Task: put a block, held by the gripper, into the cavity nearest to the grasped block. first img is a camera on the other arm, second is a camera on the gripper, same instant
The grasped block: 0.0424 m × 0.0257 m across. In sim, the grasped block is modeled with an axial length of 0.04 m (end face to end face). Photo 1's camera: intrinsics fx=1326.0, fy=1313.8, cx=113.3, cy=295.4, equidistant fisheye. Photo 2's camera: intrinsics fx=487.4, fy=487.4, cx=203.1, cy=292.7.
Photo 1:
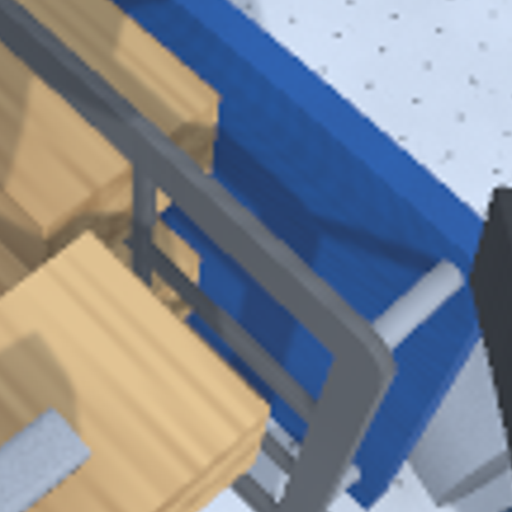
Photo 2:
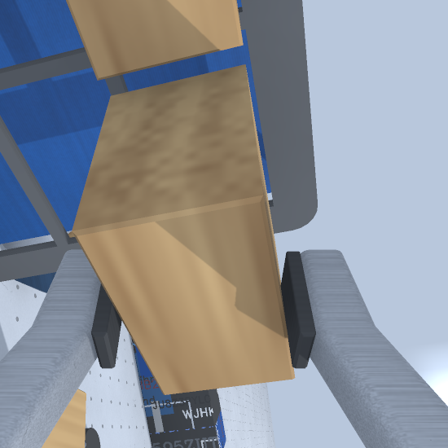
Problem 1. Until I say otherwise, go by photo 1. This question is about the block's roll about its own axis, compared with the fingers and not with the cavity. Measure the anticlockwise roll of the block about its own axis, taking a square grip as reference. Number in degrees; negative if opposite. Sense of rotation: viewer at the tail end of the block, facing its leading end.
13
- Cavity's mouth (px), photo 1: [231, 300]
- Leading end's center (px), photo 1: [176, 347]
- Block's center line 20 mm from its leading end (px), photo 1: [86, 421]
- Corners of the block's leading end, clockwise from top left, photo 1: [93, 231], [270, 405], [255, 457], [95, 297]
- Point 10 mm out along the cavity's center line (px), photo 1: [188, 335]
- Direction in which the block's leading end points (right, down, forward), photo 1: [0.75, -0.60, 0.29]
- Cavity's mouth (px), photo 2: [203, 142]
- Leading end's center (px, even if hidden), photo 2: [202, 175]
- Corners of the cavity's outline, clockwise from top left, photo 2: [114, 61], [245, 29], [273, 206], [172, 225]
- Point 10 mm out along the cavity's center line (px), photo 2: [203, 166]
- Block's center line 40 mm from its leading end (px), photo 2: [202, 318]
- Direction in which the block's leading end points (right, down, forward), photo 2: [0.00, -0.73, 0.68]
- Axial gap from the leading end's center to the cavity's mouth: 12.9 mm
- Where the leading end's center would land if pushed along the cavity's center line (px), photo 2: [202, 143]
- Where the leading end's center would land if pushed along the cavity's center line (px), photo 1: [232, 301]
